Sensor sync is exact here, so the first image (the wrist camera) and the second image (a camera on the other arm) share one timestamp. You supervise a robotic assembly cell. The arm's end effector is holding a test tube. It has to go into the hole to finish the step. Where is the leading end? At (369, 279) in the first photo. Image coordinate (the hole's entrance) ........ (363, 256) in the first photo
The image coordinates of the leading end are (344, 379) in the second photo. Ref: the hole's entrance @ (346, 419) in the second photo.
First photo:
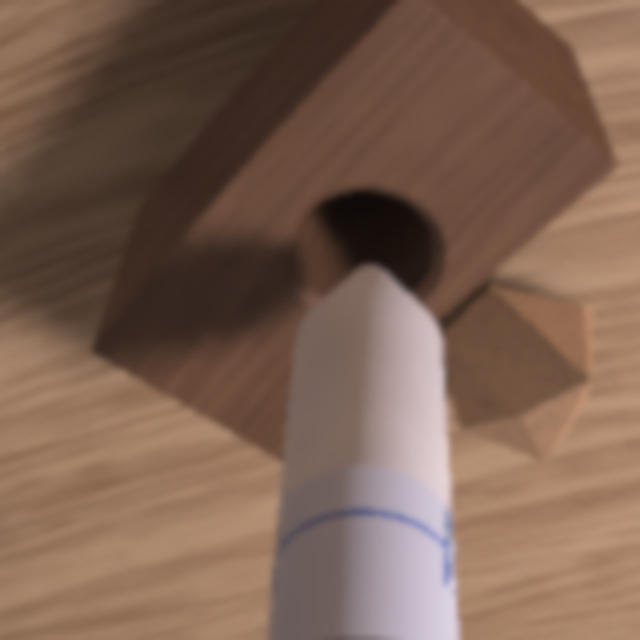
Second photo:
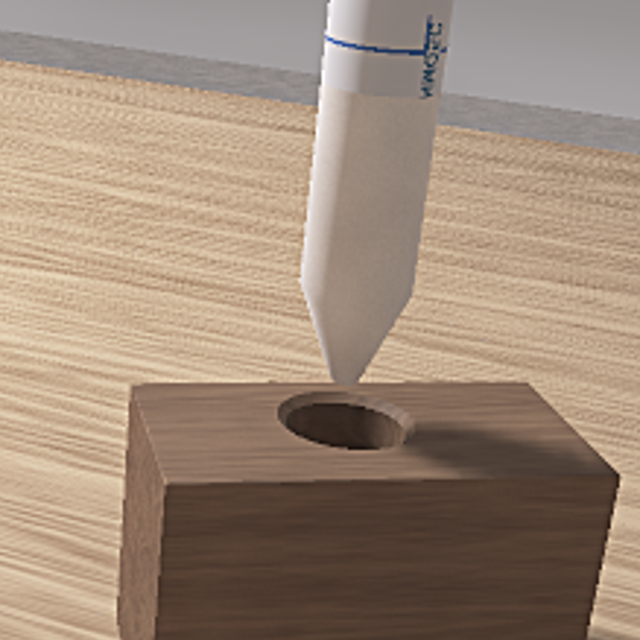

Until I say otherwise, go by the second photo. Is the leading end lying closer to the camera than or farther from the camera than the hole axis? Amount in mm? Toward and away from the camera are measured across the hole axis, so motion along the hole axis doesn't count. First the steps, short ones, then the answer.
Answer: The second photo: leading end at (344, 379), hole at (346, 419)
The first photo: leading end at (369, 279), hole at (363, 256)
Let g be the gap along the axis, d the offset away from the second photo's camera, and s the offset to the right in the second photo
s ≈ -1.4 mm
In the second photo it looks 8.5 mm out along the axis: 0.91 g + 0.41 d = 8.5
In the first photo it looks 1.3 mm across the axis (right is positive): 0.54 d - 0.84 s = 1.3
Solving: g = 9.2 mm, d = 0.2 mm
So: farther, 0.2 mm
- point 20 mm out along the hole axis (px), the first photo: (361, 315)
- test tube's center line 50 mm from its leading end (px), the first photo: (365, 461)
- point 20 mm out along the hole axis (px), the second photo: (357, 334)
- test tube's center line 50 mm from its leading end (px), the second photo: (372, 154)
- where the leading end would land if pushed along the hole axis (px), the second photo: (339, 418)
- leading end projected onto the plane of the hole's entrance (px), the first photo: (370, 253)
